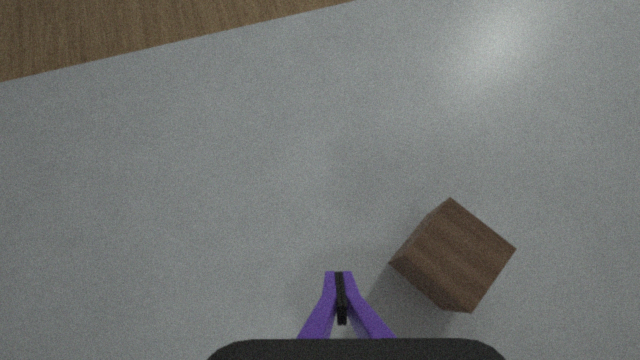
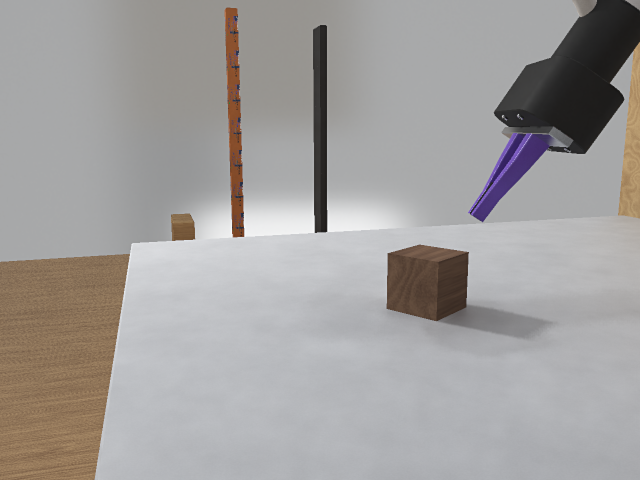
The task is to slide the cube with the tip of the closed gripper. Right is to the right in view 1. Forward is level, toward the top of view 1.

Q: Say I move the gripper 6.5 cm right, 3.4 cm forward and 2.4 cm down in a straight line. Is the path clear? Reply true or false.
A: true
